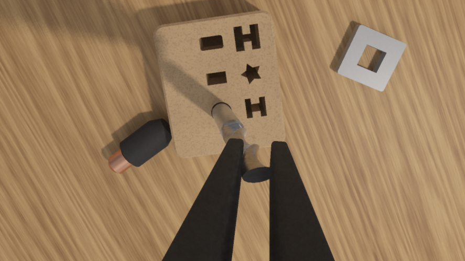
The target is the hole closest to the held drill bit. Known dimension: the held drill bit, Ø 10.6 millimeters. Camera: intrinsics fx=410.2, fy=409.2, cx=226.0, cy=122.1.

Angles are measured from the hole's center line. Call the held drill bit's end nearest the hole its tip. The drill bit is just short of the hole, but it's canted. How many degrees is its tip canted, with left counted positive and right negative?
+7°
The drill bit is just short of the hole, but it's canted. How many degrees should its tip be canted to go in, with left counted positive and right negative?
-7°
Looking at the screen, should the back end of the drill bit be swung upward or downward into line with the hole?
downward
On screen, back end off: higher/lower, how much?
Higher, 3°
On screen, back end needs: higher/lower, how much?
Lower, 3°
